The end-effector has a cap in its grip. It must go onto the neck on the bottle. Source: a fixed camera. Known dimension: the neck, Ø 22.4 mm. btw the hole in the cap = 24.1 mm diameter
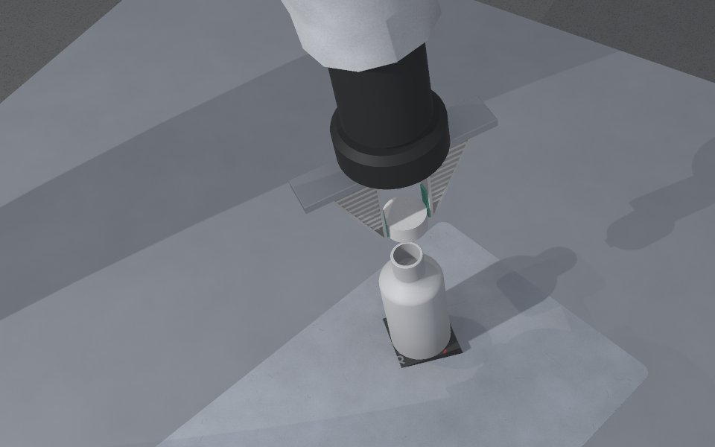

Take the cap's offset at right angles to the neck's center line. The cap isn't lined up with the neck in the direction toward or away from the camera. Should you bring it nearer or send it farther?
Farther
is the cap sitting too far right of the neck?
yes
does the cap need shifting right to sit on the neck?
no
